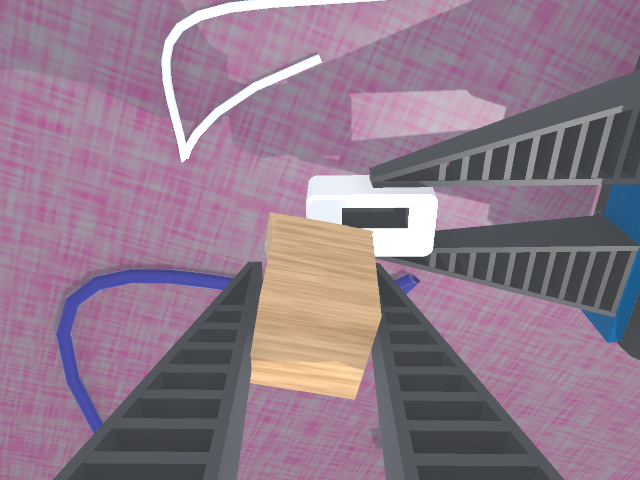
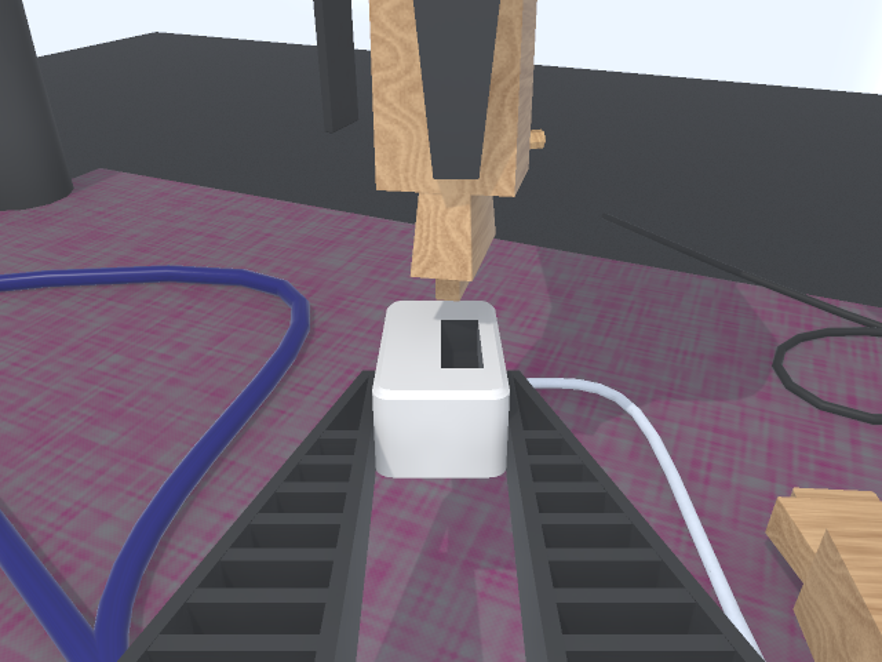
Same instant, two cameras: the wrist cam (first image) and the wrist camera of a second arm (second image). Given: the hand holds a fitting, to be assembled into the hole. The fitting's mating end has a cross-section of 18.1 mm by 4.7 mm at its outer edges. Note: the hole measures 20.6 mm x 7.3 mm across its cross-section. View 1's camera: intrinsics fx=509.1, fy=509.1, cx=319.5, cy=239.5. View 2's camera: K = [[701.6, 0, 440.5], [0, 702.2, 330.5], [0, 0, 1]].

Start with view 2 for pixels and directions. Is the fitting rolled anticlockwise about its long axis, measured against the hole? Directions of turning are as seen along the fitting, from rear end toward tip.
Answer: no
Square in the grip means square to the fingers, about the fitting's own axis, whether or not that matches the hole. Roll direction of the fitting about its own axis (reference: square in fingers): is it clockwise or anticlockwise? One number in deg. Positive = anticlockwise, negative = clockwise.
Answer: -10
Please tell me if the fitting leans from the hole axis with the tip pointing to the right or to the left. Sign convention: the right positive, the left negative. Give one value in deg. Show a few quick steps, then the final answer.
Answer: Tip at [456, 285]
20 mm back along its center line: [457, 186]
If it were straight, that would be at [457, 186]
The difference has a component of 0.0 px to the left
At about 5.26 px/mm, that's 0.0 / 5.26 = 0.0 mm
Its rear end leans asin(0.0 / 20) = 0° that way
So: 0
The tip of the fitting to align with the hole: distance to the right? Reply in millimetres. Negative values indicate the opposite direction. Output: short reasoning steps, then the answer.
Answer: Tip at [456, 285], hole at [460, 342]
Gap along the axis ≈ 4.6 mm
Pushed straight in, it lands at [456, 306]
Its miss has a component of 5.0 px to the left
Scale that way ≈ 5.17 px/mm
Offset = 5.0 / 5.17 = 1.0 mm
So: 1.0
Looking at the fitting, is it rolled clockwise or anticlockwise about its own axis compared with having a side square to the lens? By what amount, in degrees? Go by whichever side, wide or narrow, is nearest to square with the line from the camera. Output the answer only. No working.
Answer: 11° clockwise
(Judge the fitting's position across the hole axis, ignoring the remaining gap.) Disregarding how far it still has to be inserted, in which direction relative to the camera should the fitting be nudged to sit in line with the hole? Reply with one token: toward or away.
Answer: toward
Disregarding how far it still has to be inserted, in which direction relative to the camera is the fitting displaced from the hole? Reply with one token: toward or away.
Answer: away
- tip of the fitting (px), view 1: [319, 227]
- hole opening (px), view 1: [375, 218]
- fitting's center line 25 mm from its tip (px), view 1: [315, 273]
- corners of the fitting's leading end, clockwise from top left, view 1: [292, 215], [348, 225], [345, 238], [290, 228]
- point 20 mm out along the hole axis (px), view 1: [379, 252]
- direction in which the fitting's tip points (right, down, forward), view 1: [0.03, -0.51, 0.86]
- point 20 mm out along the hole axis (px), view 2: [462, 235]
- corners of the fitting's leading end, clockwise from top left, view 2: [453, 270], [474, 271], [459, 301], [436, 299]
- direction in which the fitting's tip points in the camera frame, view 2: [0.00, 0.91, 0.41]
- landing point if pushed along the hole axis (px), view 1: [319, 219]
